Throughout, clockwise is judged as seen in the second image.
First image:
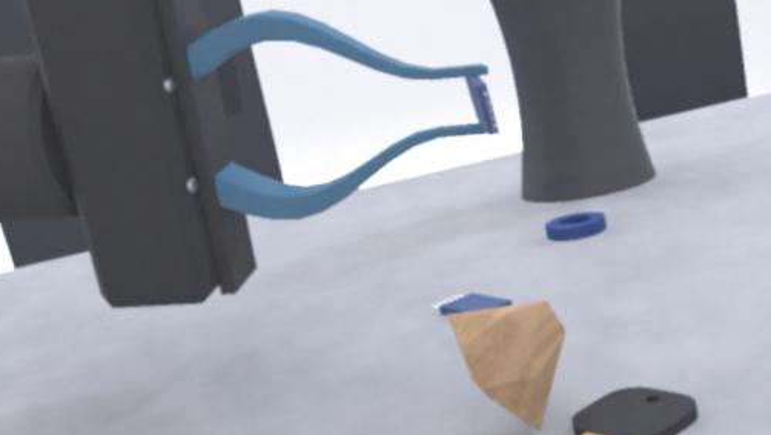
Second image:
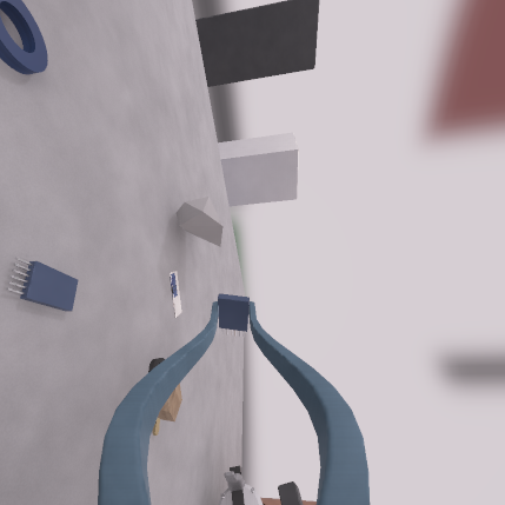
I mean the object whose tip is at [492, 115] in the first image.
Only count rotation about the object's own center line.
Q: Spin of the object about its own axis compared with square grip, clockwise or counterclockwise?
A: Clockwise

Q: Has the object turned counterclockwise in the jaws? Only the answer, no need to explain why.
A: No
